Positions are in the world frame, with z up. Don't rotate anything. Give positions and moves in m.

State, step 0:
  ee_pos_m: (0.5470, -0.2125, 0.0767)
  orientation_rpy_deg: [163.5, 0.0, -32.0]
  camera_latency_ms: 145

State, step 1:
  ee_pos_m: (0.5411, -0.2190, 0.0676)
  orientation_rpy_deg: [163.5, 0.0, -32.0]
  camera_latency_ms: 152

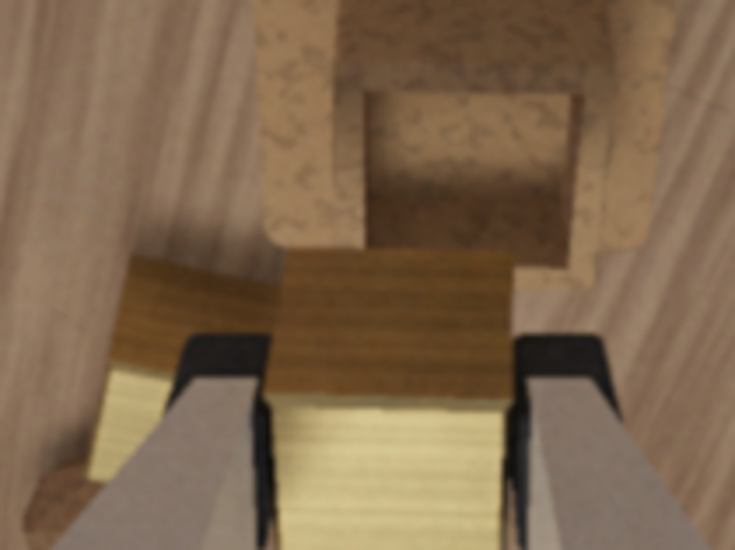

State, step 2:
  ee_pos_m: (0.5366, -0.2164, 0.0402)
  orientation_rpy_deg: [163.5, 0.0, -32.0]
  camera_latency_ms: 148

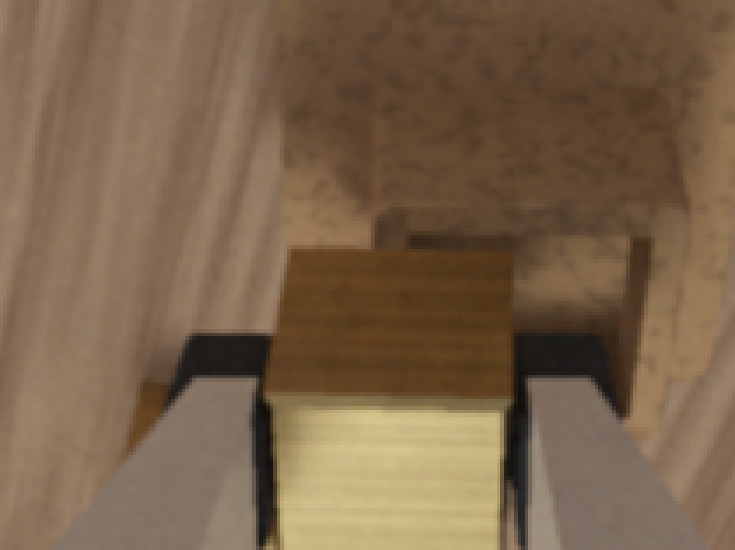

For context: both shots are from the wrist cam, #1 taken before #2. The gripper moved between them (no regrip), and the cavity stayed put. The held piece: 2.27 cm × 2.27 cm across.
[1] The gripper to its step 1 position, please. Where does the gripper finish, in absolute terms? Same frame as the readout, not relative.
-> (0.5411, -0.2190, 0.0676)
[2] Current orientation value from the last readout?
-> [163.5, 0.0, -32.0]
